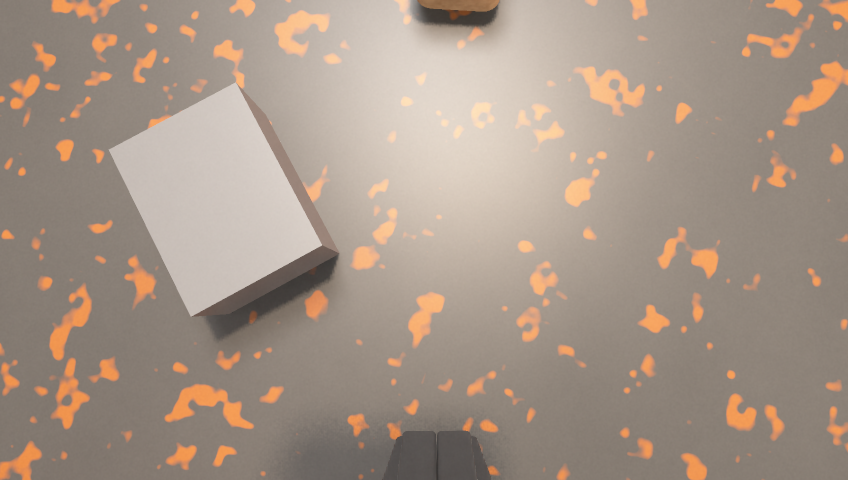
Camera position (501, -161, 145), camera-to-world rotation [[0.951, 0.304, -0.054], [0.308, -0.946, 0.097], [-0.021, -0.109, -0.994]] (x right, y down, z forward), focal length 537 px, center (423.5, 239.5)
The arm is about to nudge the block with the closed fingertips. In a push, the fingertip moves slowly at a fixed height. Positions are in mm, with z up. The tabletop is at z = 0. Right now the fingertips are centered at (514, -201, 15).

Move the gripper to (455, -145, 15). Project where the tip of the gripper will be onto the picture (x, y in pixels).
(278, 177)

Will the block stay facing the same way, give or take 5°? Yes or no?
No
